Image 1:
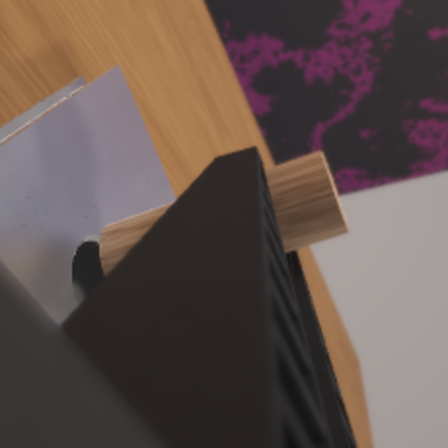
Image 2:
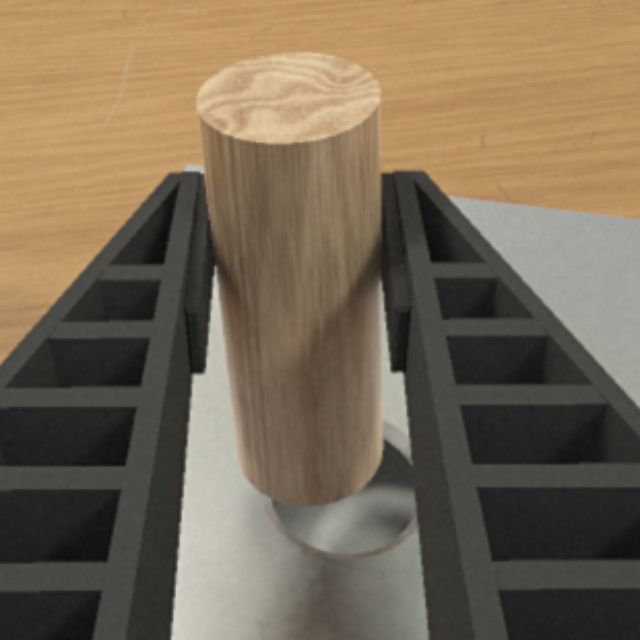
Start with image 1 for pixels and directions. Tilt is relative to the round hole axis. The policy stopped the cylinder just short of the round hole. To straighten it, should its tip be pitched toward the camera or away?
Its tip should be pitched away from the camera.
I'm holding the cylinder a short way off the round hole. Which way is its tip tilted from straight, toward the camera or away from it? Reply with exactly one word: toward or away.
toward
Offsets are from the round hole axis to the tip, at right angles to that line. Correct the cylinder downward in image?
Yes
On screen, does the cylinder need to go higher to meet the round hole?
No
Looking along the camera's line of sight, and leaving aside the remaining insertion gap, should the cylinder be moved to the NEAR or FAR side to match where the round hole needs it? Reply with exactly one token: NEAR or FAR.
FAR
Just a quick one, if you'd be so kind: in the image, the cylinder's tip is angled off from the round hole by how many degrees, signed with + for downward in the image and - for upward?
+5°
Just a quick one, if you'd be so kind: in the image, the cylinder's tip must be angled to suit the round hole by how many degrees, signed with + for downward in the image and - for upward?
-5°
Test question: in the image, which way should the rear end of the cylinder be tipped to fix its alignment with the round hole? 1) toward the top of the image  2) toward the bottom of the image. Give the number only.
2
